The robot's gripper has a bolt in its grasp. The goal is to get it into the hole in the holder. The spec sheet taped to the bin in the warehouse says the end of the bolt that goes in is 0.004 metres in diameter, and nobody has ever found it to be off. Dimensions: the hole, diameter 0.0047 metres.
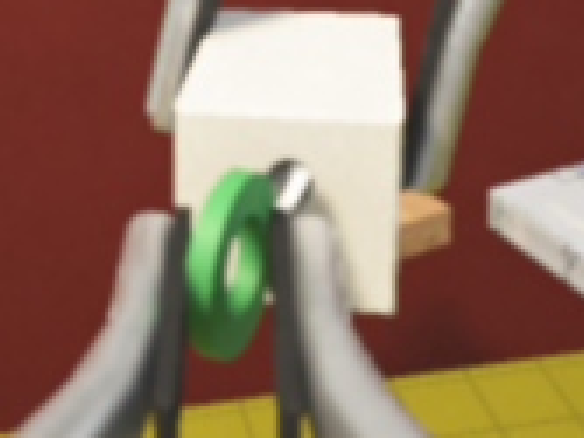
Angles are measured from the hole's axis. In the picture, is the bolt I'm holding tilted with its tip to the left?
No
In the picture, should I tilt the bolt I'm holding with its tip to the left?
Yes
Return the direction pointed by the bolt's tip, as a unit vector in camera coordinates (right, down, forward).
[0.43, -0.23, 0.87]
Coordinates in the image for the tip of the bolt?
x=296, y=182
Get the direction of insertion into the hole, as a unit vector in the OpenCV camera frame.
[0.17, -0.23, 0.96]
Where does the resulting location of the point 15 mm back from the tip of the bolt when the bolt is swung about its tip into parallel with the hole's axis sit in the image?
x=286, y=254
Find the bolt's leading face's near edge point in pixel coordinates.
x=299, y=164
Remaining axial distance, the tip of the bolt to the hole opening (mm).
2 mm
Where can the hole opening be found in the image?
x=288, y=180
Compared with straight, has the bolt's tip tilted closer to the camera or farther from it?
Closer to the camera.
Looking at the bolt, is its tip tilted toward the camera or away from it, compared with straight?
toward
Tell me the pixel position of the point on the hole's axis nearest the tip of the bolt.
x=287, y=186
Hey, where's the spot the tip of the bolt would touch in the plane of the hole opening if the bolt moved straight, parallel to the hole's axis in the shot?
x=297, y=175
